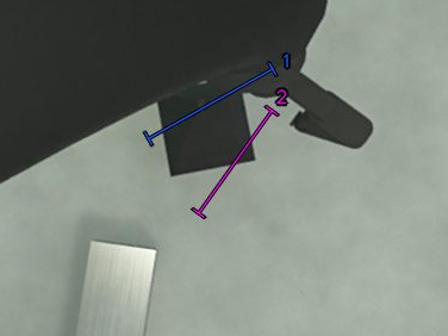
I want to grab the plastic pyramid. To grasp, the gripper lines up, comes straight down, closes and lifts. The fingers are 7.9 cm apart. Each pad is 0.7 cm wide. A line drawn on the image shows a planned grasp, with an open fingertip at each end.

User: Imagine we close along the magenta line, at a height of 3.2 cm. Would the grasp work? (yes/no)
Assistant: no
